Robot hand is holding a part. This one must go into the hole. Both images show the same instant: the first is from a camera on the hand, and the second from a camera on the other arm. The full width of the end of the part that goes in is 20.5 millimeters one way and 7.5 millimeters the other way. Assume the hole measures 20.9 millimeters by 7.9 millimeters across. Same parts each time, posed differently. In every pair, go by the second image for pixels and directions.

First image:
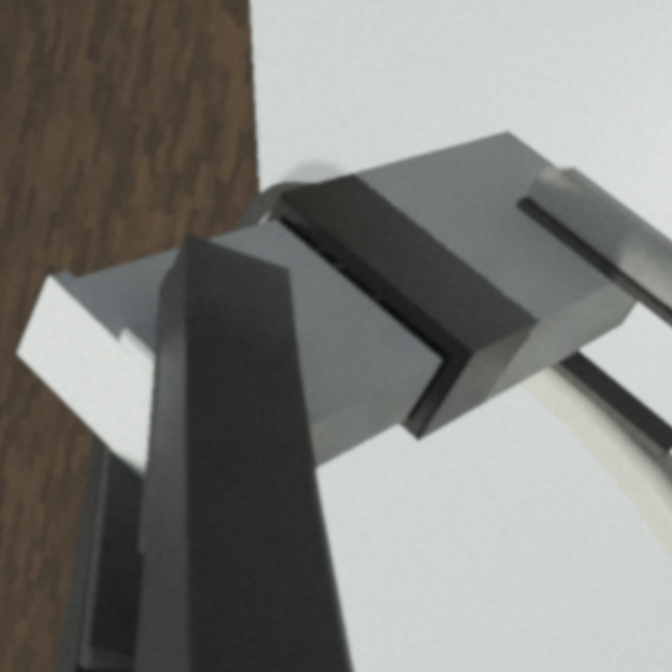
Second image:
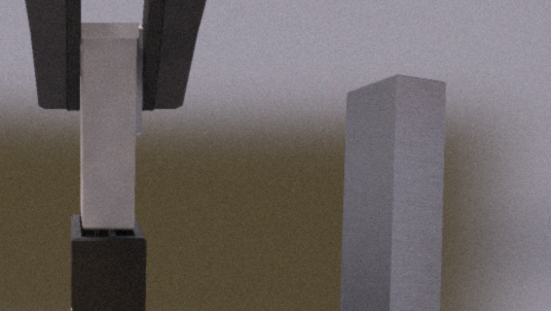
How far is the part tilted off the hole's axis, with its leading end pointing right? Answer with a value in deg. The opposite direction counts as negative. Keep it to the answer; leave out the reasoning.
0
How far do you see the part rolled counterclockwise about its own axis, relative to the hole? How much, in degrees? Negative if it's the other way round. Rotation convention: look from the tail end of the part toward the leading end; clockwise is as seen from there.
0
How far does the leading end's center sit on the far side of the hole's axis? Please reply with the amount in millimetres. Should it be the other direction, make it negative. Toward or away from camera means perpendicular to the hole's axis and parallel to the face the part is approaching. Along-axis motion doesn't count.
0.0

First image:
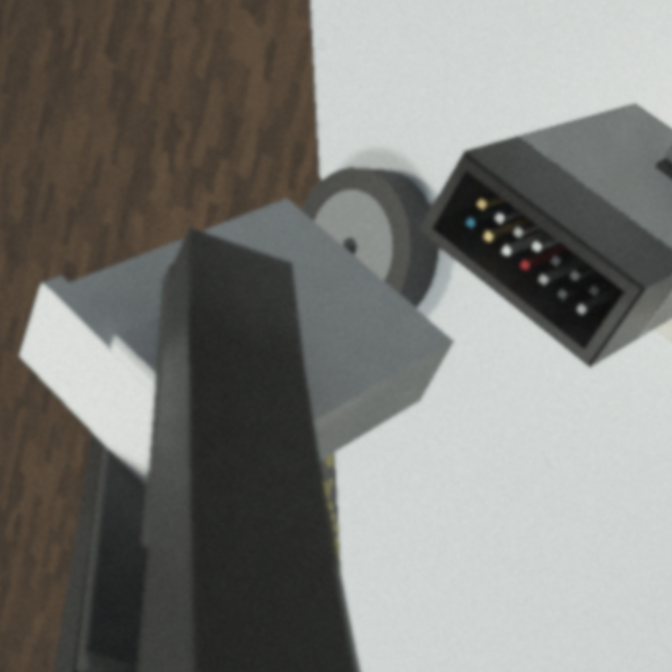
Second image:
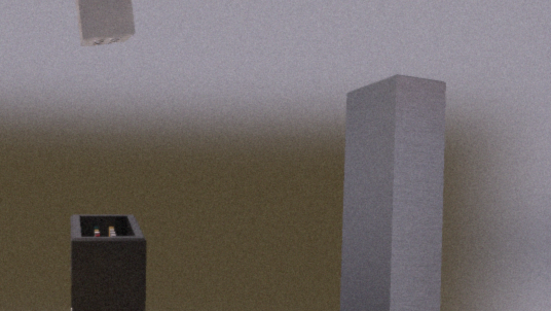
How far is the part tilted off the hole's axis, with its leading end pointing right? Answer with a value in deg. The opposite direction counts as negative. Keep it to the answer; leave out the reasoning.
7
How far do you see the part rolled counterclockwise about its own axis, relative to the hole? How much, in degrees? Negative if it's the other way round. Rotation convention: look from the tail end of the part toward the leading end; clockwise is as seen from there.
0
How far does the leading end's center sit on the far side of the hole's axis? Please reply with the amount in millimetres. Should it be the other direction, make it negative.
3.2

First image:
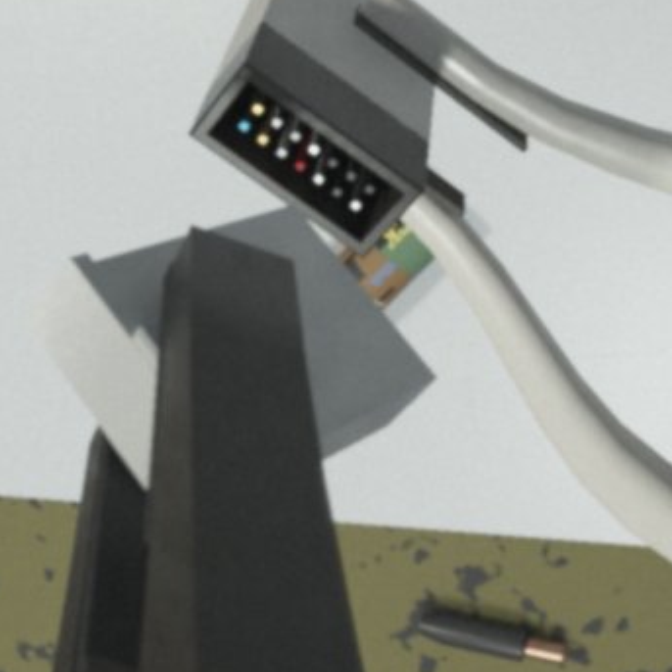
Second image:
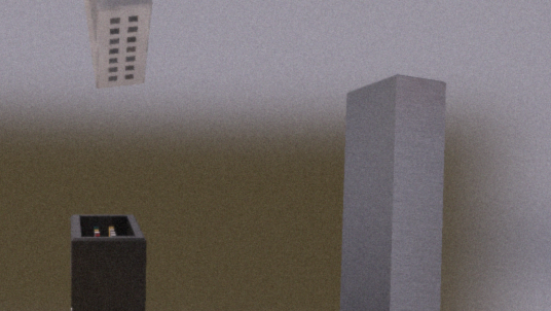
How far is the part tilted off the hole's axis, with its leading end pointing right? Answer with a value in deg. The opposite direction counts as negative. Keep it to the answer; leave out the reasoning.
8
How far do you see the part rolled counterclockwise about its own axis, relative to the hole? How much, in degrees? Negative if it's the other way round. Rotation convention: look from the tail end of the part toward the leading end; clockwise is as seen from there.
0
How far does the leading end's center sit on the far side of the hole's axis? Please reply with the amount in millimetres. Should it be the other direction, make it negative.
-6.4

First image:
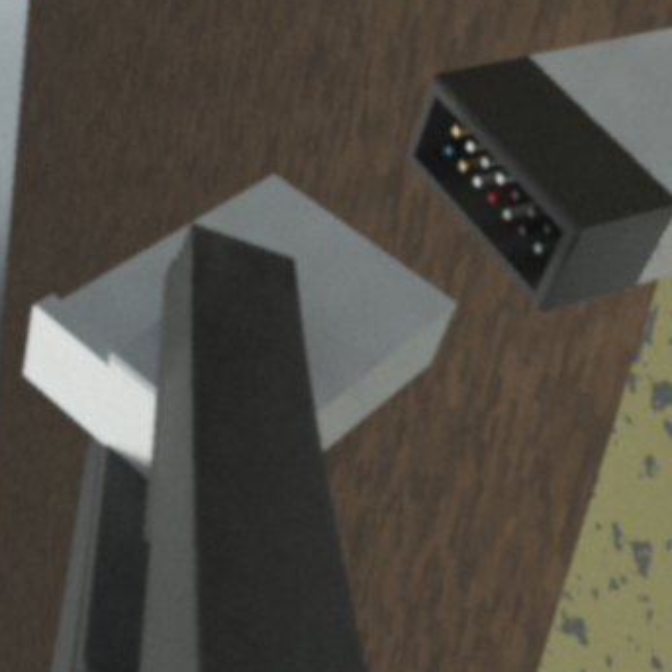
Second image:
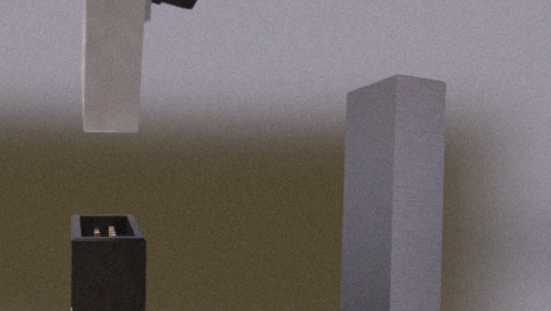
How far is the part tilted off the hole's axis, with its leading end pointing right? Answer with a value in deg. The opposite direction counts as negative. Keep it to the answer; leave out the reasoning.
-2
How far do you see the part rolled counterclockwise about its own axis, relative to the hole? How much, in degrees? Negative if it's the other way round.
0
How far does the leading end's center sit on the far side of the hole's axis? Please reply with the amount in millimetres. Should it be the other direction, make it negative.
-4.9
